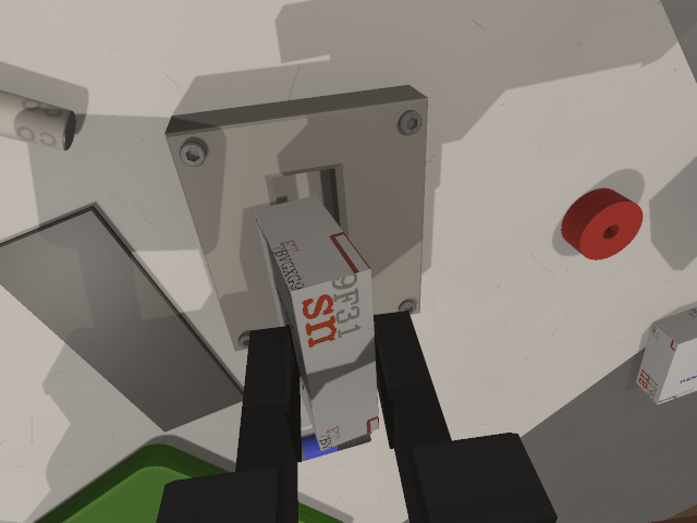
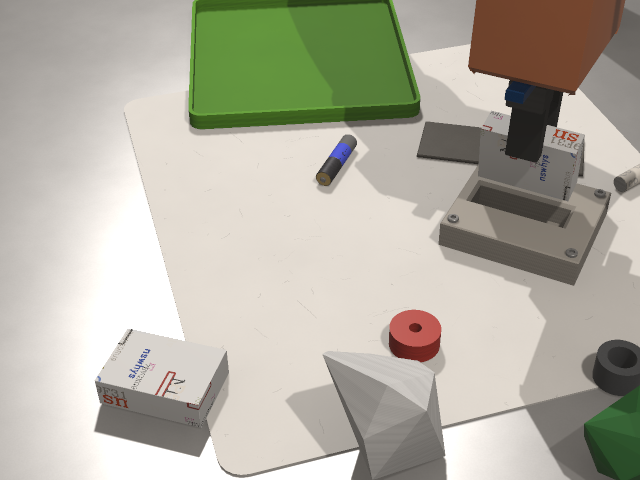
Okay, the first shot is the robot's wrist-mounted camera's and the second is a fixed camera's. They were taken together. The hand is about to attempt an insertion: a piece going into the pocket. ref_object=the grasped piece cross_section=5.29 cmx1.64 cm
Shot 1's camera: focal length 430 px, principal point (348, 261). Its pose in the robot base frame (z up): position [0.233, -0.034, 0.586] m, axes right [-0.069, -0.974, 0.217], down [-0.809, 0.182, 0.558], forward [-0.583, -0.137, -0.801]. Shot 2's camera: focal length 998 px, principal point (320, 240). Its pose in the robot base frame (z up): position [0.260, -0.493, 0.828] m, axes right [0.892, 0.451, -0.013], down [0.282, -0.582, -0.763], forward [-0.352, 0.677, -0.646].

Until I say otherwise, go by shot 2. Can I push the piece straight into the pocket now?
No. Swing the piece's rear end 8° farther from the camera, pivoting on its leading end. Move the piece 1.4 mm left and 6.7 mm closer to the camera. Then push it straight in.
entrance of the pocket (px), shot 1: (315, 255)
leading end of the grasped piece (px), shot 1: (299, 283)
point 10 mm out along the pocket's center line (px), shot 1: (321, 273)
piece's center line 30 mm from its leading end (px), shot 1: (333, 353)
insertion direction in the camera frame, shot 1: [-0.22, -0.56, 0.80]
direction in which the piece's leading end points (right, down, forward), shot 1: [-0.36, -0.52, 0.78]
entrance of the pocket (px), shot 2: (520, 203)
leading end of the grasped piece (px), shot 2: (527, 179)
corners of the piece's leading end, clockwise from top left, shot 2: (487, 158), (577, 182), (568, 201), (477, 176)
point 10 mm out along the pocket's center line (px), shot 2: (523, 189)
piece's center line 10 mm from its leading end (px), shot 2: (528, 166)
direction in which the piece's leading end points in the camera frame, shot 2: [0.07, 0.67, 0.74]
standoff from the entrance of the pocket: 12.5 mm
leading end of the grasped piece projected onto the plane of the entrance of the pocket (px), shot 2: (524, 196)
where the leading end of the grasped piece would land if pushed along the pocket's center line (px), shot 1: (294, 259)
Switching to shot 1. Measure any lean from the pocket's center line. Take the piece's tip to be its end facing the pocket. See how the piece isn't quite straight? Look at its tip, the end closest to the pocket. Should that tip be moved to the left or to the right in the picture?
Right
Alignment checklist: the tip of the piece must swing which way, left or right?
right
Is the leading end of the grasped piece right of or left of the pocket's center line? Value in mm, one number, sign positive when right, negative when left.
-6.8
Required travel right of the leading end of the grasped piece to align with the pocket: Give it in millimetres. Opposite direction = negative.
6.8
